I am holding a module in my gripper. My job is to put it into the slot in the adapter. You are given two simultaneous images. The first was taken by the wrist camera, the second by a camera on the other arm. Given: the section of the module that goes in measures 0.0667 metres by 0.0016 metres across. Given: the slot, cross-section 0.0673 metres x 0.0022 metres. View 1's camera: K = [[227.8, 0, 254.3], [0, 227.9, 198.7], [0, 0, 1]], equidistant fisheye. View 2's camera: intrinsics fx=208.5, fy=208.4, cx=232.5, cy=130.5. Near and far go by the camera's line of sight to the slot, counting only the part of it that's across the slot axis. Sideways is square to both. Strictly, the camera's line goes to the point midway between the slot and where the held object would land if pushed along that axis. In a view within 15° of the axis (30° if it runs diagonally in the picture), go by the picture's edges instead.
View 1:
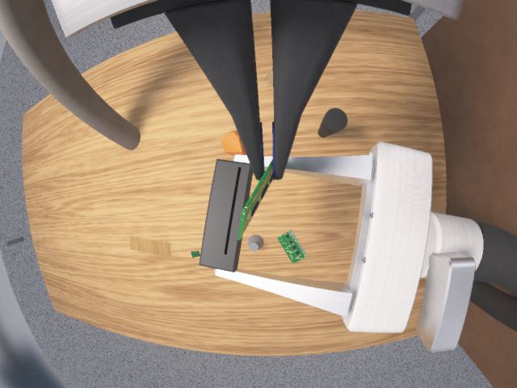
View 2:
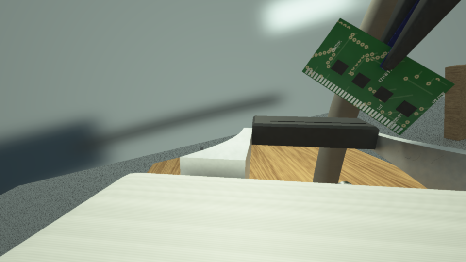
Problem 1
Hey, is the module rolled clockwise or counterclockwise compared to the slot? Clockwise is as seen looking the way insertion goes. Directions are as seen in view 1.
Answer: clockwise

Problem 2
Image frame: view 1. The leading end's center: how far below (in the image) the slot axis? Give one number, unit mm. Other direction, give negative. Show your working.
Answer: Leading end at (261, 199), slot at (232, 210)
Gap along the axis ≈ 18.2 mm
Pushed straight in, it lands at (262, 201)
Its miss has a component of 9.4 px up in the image
Scale that way ≈ 1.34 px/mm
Offset = 9.4 / 1.34 = 7.0 mm
Answer: -7.0

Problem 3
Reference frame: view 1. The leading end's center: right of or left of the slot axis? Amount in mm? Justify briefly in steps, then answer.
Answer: Leading end at (261, 199), slot at (232, 210)
Gap along the axis ≈ 18.2 mm
Pushed straight in, it lands at (262, 201)
Its miss has a component of 29.7 px right
Scale that way ≈ 1.34 px/mm
Offset = 29.7 / 1.34 = 22.2 mm
Answer: 22.2 mm right

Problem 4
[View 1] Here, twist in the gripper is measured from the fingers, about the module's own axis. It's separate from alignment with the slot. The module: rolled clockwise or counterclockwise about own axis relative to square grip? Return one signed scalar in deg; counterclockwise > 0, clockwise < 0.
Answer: -24

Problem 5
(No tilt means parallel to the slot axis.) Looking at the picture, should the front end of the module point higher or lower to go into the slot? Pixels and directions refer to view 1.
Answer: higher

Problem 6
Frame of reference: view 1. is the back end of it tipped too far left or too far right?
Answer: right
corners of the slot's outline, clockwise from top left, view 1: (238, 167), (241, 168), (226, 253), (224, 253)
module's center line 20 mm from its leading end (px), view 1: (266, 180)
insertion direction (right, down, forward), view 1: [0.07, 0.08, 0.99]
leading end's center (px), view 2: (348, 101)
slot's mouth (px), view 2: (317, 122)
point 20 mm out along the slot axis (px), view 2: (320, 94)
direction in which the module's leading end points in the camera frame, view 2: [-0.50, 0.77, 0.40]
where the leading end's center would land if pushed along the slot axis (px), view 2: (343, 130)

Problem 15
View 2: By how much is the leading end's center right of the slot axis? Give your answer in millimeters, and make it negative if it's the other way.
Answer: +16.8

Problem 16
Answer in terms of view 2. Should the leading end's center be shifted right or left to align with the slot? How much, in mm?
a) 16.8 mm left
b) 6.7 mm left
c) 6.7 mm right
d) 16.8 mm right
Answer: a
